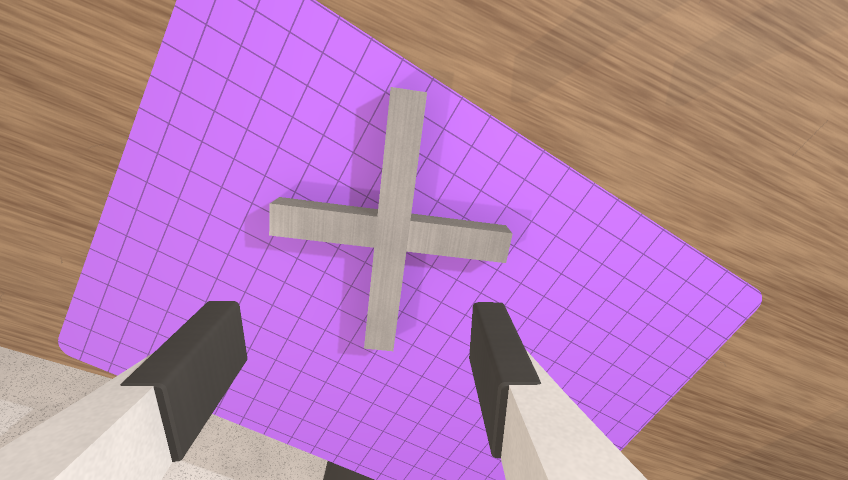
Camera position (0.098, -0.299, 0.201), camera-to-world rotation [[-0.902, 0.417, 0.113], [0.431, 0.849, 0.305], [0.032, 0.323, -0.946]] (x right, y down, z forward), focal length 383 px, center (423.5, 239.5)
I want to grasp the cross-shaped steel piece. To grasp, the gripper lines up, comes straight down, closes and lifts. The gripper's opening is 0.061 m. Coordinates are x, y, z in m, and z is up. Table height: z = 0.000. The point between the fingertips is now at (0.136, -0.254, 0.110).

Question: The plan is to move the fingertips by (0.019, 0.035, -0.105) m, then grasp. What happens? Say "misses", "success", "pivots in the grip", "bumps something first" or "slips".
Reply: success
